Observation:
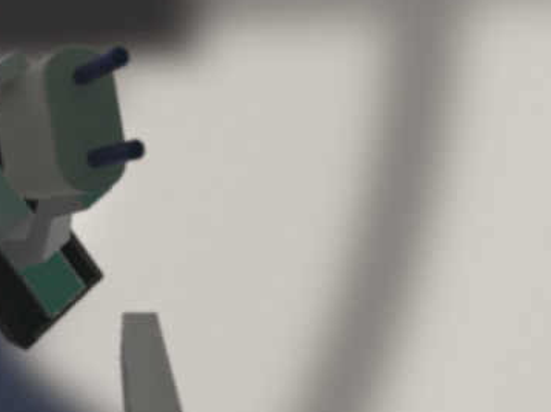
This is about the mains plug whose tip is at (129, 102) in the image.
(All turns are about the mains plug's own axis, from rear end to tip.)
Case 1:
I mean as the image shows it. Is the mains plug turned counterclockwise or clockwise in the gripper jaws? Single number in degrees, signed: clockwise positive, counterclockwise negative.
28
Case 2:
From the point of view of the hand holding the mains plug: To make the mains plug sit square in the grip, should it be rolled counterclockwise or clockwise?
Clockwise
